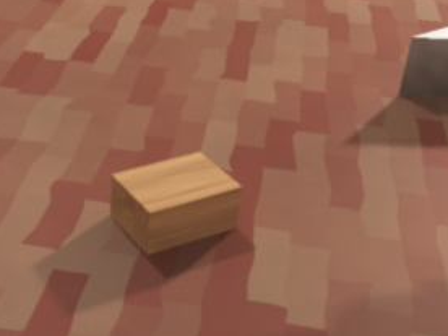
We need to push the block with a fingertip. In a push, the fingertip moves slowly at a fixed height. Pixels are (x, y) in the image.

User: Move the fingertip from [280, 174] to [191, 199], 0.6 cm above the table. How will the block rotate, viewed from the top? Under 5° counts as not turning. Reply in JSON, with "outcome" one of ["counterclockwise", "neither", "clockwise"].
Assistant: {"outcome": "neither"}
